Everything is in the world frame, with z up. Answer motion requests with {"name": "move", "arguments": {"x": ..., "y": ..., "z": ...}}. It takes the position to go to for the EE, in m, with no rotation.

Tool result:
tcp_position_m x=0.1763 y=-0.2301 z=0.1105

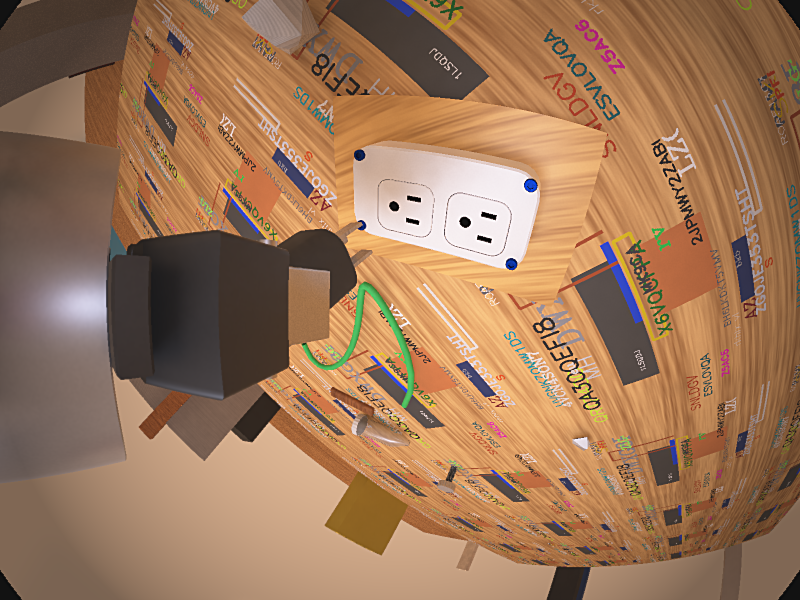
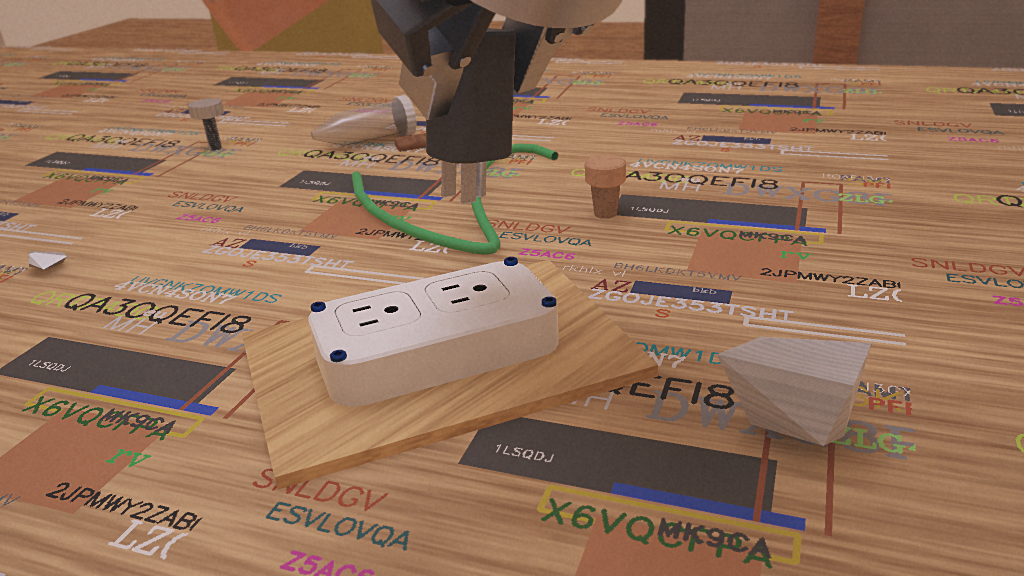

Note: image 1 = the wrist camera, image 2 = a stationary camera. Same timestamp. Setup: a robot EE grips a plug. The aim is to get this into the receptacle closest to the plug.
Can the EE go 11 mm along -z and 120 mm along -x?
{"name": "move", "arguments": {"x": 0.0563, "y": -0.2301, "z": 0.0995}}
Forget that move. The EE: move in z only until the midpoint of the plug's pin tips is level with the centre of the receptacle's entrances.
{"name": "move", "arguments": {"x": 0.1763, "y": -0.2301, "z": 0.0687}}
